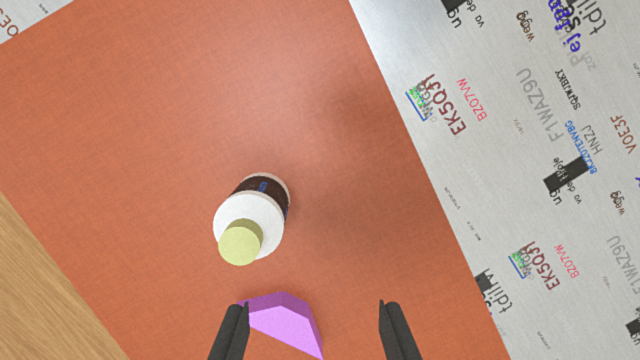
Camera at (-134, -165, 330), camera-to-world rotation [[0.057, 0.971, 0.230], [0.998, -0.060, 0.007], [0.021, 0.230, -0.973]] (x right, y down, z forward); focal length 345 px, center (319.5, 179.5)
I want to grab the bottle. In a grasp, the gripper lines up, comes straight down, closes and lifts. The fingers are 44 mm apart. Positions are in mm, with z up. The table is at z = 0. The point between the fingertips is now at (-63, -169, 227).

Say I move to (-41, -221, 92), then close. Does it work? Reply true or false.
true

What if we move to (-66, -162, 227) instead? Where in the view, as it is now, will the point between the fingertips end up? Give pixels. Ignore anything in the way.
(336, 304)

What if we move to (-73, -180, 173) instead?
(290, 229)
